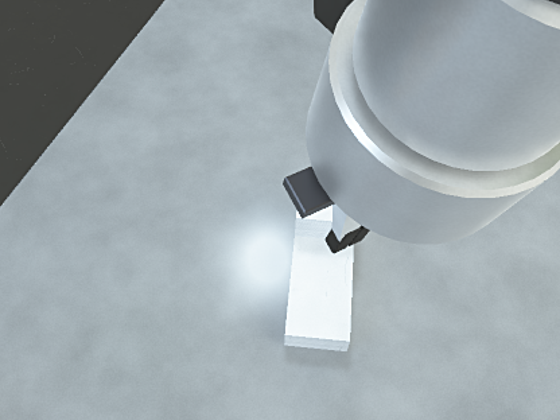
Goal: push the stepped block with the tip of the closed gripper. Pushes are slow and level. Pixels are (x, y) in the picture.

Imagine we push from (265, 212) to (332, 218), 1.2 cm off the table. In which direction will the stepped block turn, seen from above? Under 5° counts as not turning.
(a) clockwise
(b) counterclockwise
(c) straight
a

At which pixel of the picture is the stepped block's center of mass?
(322, 258)
